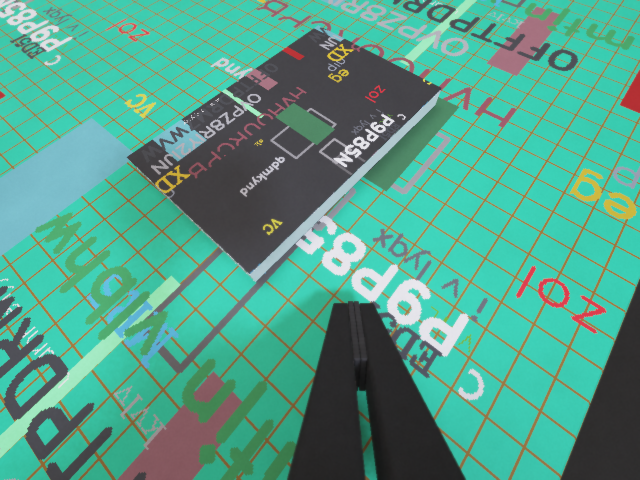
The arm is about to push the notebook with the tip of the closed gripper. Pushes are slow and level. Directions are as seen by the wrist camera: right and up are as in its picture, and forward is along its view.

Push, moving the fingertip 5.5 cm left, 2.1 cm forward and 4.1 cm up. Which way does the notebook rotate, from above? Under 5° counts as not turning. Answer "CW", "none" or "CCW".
CW
